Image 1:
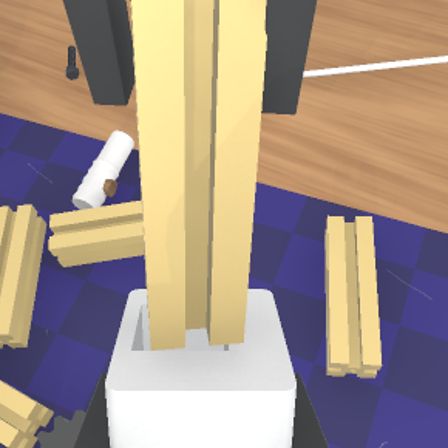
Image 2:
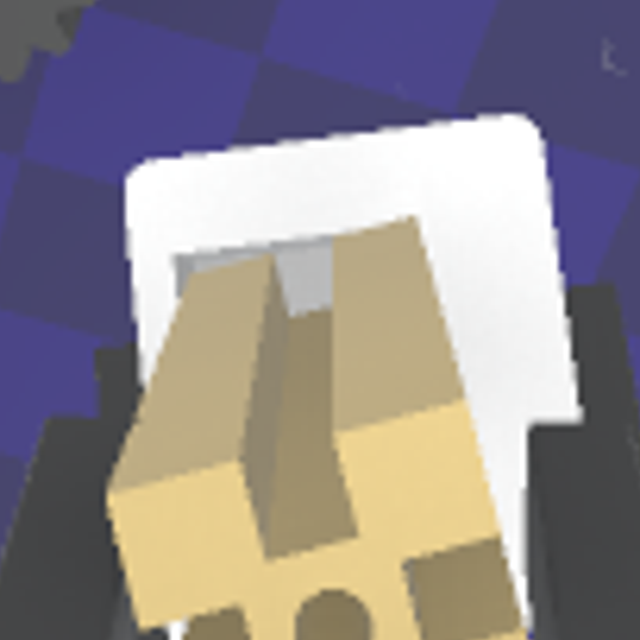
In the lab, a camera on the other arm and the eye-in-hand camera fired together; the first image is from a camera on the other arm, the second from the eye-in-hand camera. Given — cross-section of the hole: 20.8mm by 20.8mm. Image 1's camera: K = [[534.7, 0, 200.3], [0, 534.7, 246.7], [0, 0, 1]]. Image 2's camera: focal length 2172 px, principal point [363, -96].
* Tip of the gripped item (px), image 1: [192, 316]
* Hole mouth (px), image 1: [181, 325]
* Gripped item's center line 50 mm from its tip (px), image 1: [193, 101]
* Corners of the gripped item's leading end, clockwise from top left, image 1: [146, 292], [228, 286], [243, 342], [150, 350]
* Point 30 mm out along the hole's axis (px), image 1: [179, 200]
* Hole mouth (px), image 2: [304, 361]
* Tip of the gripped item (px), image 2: [332, 359]
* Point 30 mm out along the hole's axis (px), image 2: [285, 364]
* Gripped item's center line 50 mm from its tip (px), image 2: [332, 526]
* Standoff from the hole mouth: 2.5 mm
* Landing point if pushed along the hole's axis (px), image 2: [333, 359]
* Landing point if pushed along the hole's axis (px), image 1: [192, 325]
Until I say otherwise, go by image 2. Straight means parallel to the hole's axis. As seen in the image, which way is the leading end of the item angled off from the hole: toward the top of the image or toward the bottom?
top
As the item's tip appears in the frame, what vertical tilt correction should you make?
Tip tilted down
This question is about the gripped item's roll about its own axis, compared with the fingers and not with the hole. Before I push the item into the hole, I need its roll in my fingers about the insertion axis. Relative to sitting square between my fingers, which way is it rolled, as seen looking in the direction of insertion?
Counterclockwise
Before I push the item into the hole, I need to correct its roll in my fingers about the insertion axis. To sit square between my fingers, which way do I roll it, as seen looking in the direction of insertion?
Clockwise
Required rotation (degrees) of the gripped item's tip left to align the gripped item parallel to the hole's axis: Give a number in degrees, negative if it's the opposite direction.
-2
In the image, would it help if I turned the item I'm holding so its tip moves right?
Yes
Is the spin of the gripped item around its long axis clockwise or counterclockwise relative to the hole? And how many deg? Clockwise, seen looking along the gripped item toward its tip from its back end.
Counterclockwise, 7°
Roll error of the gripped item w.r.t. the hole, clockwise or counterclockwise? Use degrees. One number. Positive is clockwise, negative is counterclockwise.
-7
